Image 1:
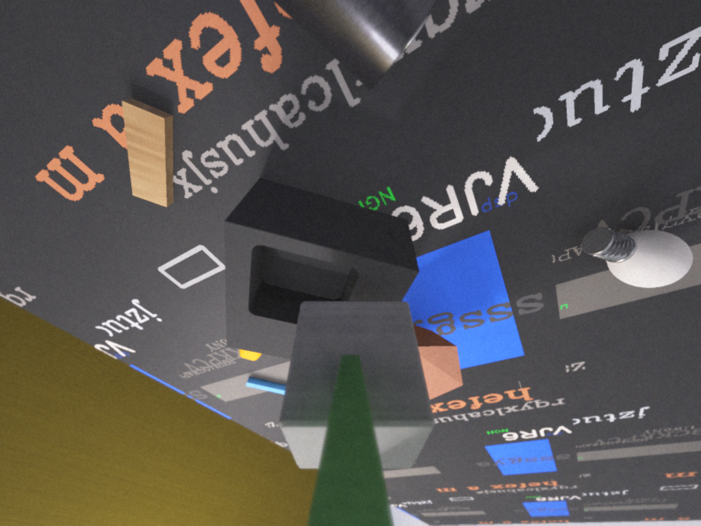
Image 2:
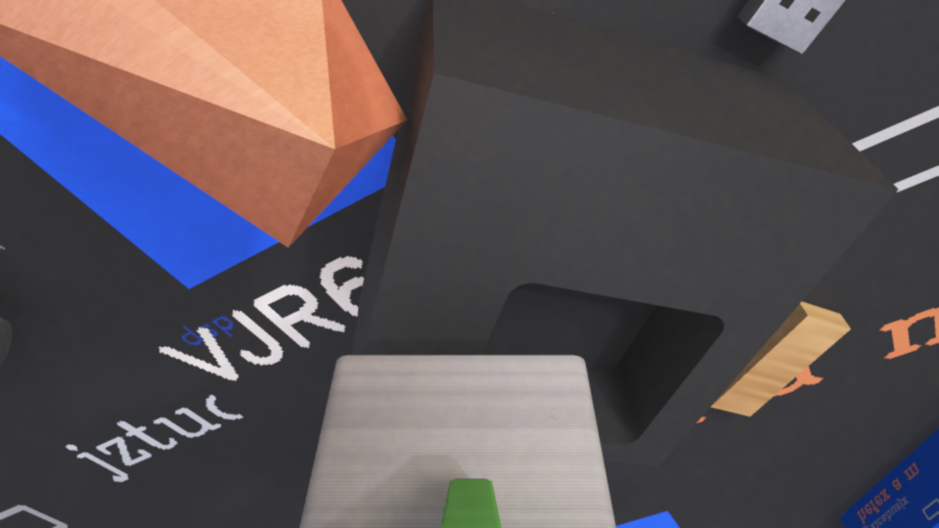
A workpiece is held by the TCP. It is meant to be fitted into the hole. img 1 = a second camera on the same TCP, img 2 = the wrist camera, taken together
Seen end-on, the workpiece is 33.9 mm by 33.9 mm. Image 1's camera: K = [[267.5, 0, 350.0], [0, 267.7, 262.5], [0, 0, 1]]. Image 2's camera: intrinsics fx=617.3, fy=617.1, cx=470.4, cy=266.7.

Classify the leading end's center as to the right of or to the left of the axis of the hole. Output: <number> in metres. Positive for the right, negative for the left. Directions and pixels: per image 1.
0.0220
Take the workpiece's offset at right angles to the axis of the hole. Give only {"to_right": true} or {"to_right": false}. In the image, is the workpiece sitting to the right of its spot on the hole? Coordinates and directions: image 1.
{"to_right": true}
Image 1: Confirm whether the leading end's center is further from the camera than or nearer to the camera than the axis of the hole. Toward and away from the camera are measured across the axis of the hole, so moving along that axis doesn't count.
further
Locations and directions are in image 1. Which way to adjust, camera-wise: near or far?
Near.
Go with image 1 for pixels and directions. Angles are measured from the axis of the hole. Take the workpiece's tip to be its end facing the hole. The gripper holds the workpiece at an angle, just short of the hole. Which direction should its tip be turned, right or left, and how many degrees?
Right, 3 degrees
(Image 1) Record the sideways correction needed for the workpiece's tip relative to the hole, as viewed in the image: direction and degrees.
Right, 3°
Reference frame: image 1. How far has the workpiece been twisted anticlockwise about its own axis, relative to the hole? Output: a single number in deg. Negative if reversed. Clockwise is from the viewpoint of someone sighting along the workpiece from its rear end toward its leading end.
16
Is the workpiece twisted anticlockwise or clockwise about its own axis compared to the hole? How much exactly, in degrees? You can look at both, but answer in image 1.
anticlockwise, 16 degrees
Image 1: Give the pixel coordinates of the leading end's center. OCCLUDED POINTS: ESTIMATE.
(354, 331)
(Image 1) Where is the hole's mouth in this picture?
(299, 293)
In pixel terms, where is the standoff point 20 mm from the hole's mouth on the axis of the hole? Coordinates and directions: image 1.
(287, 338)
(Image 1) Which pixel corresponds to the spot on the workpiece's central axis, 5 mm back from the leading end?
(354, 344)
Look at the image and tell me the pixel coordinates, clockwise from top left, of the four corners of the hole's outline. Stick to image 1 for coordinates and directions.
(252, 242), (361, 270), (335, 332), (247, 313)
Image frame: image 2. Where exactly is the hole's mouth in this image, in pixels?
(582, 375)
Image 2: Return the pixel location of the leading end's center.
(461, 425)
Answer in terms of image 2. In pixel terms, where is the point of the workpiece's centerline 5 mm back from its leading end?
(461, 454)
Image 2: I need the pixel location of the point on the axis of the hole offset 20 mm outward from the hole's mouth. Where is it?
(606, 479)
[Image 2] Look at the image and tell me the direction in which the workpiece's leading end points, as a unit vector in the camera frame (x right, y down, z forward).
[0.00, -0.64, 0.77]
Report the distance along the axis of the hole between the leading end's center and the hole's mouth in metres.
0.0127 m
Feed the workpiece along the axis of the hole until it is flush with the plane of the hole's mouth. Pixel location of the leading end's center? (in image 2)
(458, 361)
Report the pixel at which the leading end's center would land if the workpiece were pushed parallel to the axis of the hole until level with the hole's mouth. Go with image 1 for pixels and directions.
(355, 304)
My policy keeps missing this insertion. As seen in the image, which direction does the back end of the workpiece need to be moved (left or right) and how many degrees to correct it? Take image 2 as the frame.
Right, 3 degrees
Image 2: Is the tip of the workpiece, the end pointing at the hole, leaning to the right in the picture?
Yes
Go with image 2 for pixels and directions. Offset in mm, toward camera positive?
8.0 mm
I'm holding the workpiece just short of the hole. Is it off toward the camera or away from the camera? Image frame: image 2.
It's off toward the camera.
